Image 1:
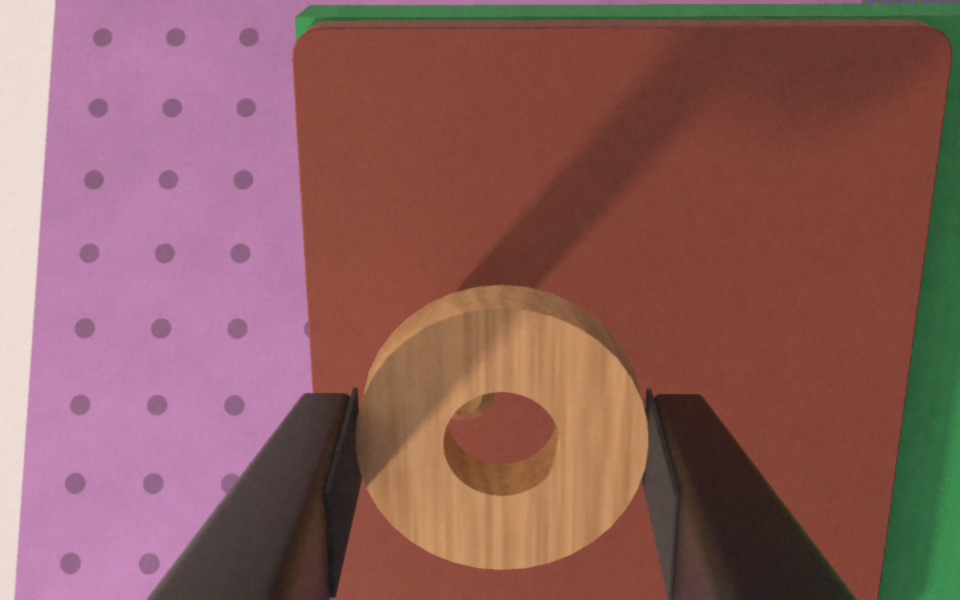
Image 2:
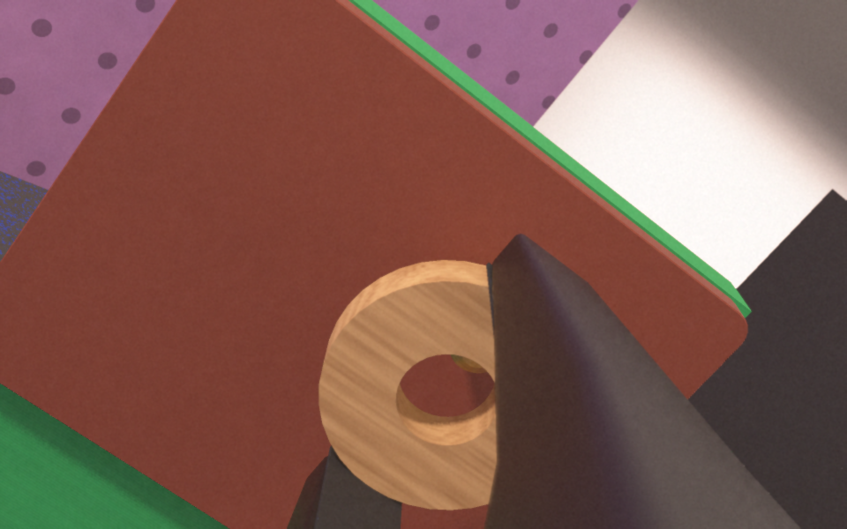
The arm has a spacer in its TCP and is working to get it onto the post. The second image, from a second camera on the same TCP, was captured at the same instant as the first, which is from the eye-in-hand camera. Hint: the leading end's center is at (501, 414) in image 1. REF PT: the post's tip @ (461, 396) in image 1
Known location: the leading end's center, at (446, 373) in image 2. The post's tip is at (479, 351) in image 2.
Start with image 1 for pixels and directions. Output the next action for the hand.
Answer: Move the spacer 6.0 mm left. Then slide it straight on.
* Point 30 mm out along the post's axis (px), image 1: (453, 502)
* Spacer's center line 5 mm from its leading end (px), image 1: (501, 430)
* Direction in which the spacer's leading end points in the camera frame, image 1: [0.02, -0.36, 0.93]
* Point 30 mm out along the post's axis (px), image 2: (486, 446)
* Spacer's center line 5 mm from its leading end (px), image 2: (447, 388)
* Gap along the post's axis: 1.6 mm
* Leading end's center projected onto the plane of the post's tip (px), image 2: (446, 369)
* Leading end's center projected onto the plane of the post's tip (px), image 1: (501, 409)
